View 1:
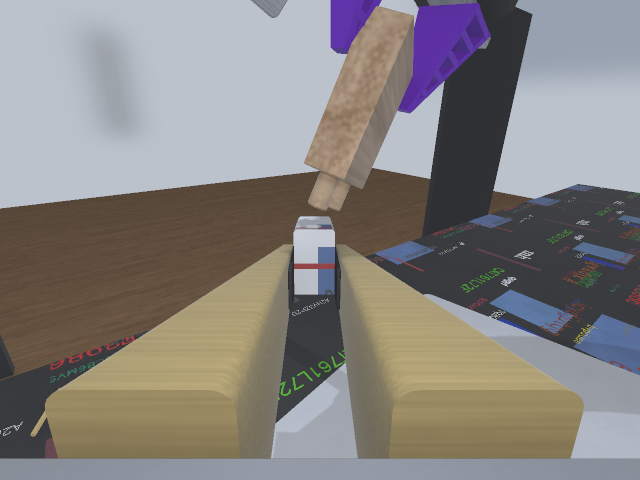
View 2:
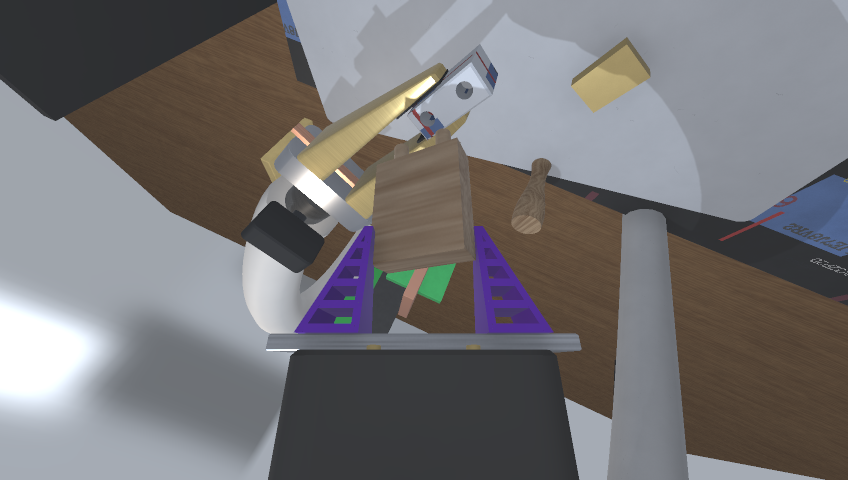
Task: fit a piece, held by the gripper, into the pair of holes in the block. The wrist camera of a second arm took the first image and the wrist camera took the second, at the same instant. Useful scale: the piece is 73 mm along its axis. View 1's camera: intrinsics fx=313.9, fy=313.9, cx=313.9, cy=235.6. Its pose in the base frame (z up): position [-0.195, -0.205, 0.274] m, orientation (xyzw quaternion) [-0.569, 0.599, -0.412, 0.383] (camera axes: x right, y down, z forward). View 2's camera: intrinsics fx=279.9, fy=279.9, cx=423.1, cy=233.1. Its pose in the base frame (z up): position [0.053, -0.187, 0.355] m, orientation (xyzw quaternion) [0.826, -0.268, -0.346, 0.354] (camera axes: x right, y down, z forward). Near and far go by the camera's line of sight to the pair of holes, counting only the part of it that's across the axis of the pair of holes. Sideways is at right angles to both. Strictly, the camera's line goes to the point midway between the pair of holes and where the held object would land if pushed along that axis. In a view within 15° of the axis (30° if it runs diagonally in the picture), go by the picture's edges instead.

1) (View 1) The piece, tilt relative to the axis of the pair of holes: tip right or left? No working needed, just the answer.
left

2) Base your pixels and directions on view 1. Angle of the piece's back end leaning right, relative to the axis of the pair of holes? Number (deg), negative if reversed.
23

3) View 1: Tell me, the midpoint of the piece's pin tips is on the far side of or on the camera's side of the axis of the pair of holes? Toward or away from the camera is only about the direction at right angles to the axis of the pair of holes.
camera's side

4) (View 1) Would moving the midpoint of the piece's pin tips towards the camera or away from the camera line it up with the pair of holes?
away

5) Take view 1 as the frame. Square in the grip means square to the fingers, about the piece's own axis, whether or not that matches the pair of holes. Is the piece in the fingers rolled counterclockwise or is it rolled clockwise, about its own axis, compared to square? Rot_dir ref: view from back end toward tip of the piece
counterclockwise

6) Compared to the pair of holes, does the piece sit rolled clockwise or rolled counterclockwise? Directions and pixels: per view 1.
clockwise

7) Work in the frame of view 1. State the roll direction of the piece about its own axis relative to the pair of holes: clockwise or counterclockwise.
clockwise
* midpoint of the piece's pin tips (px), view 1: (324, 207)
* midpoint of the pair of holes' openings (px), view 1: (312, 222)
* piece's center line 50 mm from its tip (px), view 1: (370, 99)
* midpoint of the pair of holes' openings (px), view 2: (444, 105)
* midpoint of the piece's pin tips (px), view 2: (421, 140)
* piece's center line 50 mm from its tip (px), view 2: (421, 218)
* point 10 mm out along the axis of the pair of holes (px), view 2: (440, 113)
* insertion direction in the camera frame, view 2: [0.27, -0.72, 0.64]
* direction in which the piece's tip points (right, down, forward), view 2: [0.00, -0.91, 0.42]
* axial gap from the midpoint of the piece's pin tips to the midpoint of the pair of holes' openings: 10 mm
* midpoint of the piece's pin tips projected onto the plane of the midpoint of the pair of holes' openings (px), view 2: (426, 132)
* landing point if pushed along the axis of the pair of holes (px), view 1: (324, 228)

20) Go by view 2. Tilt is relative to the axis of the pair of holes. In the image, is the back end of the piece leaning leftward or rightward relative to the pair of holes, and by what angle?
Rightward, 21°

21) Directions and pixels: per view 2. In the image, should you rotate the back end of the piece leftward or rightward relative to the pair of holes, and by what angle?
Leftward, 21°
